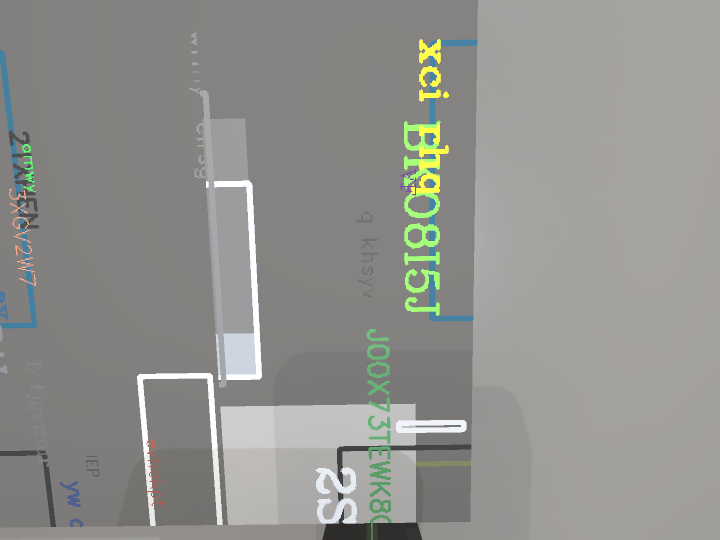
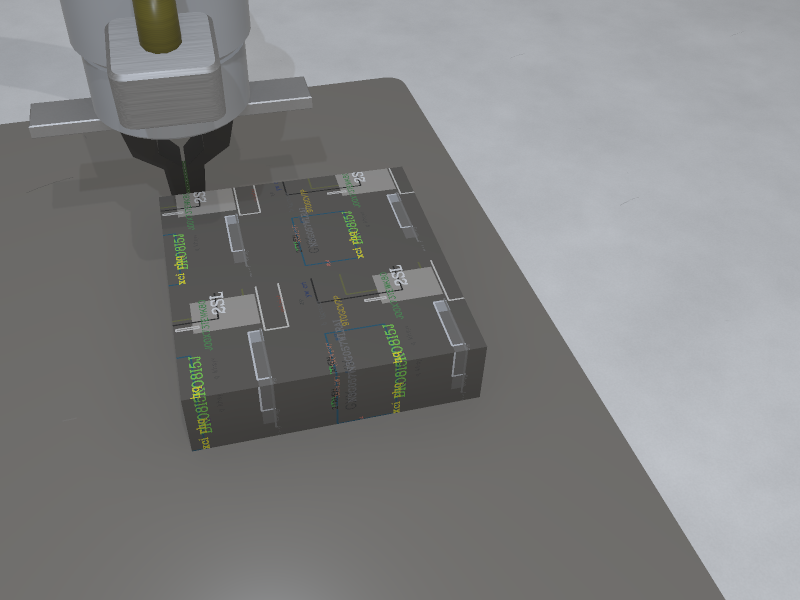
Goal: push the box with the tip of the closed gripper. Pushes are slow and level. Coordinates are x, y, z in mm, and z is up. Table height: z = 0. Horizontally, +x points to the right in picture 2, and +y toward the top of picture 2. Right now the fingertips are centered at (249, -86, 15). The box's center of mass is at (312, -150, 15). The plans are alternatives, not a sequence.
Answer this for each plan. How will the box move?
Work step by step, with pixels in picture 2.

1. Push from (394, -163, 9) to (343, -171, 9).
Center of mass: (310, 291)
Path: (505, 328) to (383, 338)
Looking along the push, its line passes 26 mm left of the center of mass.
Pushing on the left turns it clockwise.
Answer: It slides, and turns clockwise by about 10° (seen from above).

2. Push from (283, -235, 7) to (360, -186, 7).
Center of mass: (310, 291)
Path: (211, 466) to (424, 369)
Looking along the push, its line passes 57 mm right of the center of mass.
Pushing on the right turns it counterclockwise.
Answer: It slides, and turns counterclockwise by about 10° (seen from above).

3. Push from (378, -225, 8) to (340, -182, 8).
Center of mass: (310, 291)
Path: (477, 447) to (374, 359)
Looking along the push, its line passes 1 mm left of the center of mass.
That leaves almost no lever to turn it.
Answer: It slides along with almost no turn.

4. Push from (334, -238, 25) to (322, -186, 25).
Center of mass: (310, 291)
Path: (355, 446) to (328, 336)
Looking along the push, its line passes 2 mm right of the center of mass.
That leaves almost no lever to turn it.
Answer: It slides along with almost no turn.

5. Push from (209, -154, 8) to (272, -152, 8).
Center of mass: (310, 291)
Path: (66, 303) to (217, 305)
Looking along the push, its line passes 2 mm right of the center of mass.
That leaves almost no lever to turn it.
Answer: It slides along with almost no turn.

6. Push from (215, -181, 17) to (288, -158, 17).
Center of mass: (310, 291)
Path: (57, 335) to (251, 299)
Looking along the push, its line passes 1 mm right of the center of mass.
That leaves almost no lever to turn it.
Answer: It slides along with almost no turn.
